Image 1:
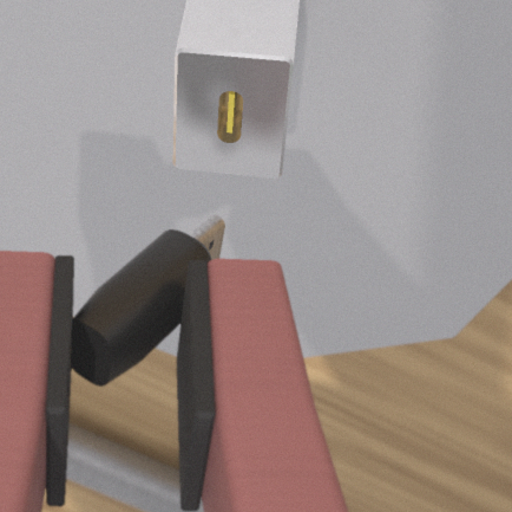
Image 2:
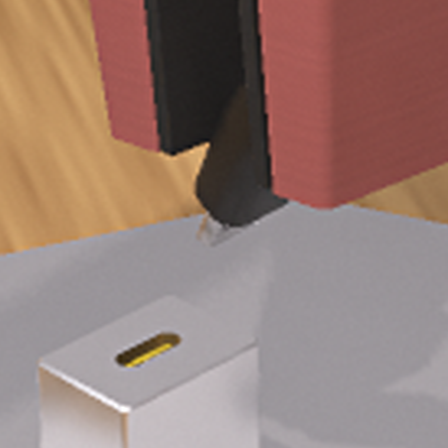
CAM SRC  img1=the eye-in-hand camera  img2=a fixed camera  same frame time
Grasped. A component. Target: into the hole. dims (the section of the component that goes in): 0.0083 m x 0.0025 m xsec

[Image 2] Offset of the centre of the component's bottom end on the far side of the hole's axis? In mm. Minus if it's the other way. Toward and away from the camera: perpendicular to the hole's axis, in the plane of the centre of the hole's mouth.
8.0
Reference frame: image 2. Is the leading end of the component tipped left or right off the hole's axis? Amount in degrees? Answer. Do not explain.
13° left
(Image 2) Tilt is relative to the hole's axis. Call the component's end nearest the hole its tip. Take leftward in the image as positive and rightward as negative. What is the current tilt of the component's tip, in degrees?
13°
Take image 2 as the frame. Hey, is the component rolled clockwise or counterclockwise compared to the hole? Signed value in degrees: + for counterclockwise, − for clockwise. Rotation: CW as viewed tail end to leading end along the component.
-4
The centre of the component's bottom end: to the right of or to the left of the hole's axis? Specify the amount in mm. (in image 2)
9.1 mm right
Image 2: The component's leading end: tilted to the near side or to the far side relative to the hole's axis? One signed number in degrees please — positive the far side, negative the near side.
25
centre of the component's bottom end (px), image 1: (215, 238)
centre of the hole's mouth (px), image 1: (230, 117)
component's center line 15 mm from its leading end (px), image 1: (149, 297)
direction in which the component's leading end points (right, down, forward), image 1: [0.61, -0.46, 0.65]
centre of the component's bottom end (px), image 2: (227, 228)
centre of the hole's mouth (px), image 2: (148, 349)
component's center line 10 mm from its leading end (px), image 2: (248, 176)
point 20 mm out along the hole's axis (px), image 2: (144, 192)
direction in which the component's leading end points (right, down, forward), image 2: [-0.23, 0.44, 0.87]
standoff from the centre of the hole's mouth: 10.8 mm
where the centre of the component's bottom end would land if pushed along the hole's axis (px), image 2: (228, 311)
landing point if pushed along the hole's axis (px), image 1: (223, 183)
